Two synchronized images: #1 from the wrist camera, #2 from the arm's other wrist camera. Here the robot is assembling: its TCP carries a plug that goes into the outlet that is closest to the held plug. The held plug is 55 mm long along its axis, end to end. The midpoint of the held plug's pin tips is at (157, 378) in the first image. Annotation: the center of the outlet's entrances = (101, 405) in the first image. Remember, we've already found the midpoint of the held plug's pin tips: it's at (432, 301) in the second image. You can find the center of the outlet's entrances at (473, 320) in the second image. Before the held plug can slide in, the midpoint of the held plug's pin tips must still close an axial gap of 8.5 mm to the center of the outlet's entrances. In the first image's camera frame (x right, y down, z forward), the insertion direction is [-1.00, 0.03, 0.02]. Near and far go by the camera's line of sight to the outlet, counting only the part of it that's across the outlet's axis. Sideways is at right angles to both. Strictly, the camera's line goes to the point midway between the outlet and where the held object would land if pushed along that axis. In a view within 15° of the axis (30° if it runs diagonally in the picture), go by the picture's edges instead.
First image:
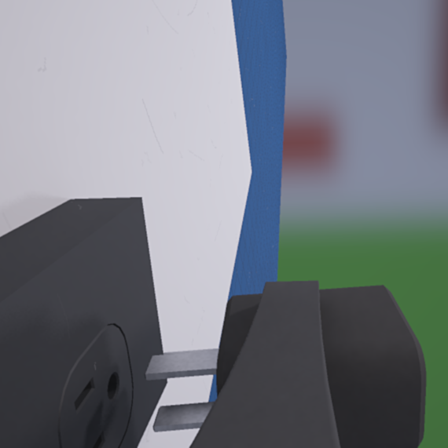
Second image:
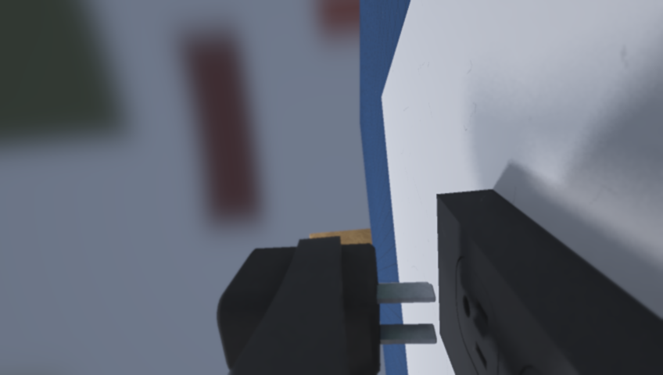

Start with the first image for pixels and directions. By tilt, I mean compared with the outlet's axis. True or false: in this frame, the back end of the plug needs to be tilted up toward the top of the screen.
False

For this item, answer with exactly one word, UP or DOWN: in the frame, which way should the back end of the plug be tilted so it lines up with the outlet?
DOWN

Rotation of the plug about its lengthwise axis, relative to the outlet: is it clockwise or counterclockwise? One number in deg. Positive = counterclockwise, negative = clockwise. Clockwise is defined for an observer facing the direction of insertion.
0

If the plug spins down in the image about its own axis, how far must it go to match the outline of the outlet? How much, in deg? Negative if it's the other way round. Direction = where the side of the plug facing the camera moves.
0

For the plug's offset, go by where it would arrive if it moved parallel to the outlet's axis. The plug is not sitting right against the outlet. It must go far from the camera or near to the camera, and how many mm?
Near to the camera, by 7.0 mm.

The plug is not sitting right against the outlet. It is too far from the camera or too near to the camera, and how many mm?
Too far from the camera, by 7.0 mm.

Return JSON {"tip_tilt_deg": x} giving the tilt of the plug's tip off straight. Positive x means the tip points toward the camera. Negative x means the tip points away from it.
{"tip_tilt_deg": 4}

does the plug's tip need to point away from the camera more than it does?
yes

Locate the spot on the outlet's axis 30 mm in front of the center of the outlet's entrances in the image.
(249, 402)

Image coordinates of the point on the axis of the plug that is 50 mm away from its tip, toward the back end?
(381, 360)

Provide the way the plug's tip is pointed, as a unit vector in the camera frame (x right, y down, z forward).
[-1.00, 0.06, -0.07]

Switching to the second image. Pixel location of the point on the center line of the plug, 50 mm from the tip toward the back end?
(259, 305)

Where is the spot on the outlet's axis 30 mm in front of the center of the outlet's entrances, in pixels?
(356, 329)

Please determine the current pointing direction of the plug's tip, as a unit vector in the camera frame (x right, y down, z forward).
[0.99, -0.07, -0.13]

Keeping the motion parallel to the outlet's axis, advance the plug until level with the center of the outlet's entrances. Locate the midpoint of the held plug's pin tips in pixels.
(463, 299)

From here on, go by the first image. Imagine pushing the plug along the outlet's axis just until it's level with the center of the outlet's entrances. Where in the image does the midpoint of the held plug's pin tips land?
(118, 379)

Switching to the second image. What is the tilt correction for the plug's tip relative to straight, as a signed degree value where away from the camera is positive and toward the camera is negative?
+5°

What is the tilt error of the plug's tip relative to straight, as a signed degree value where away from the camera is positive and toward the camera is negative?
-5°

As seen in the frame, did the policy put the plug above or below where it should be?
Above
